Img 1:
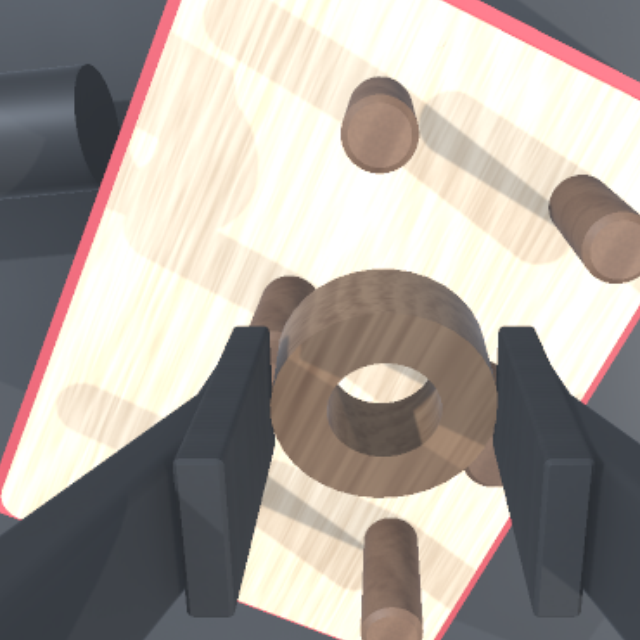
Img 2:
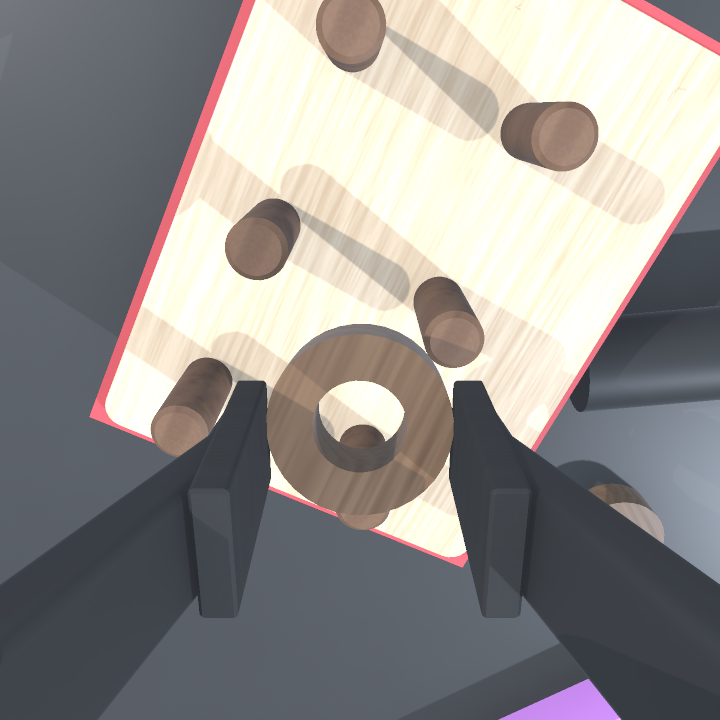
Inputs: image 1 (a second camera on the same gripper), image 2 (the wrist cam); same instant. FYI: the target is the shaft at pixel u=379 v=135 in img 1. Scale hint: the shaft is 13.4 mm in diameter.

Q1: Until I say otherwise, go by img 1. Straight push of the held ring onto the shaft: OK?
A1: Not yet. Tilt the held ring's back end 9° toward the viewer, pivoting on its leading end. Move the held ring 34.1 mm toward the viewer. Then guide it straight on.
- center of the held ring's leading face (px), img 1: (381, 360)
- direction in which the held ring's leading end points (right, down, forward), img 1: [-0.03, -0.49, 0.87]
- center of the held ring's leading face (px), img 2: (361, 407)
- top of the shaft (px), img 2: (362, 509)
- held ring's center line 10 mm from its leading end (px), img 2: (360, 421)
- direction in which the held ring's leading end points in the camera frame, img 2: [0.03, -0.19, 0.98]
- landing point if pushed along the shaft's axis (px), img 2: (361, 377)
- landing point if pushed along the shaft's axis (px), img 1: (382, 324)
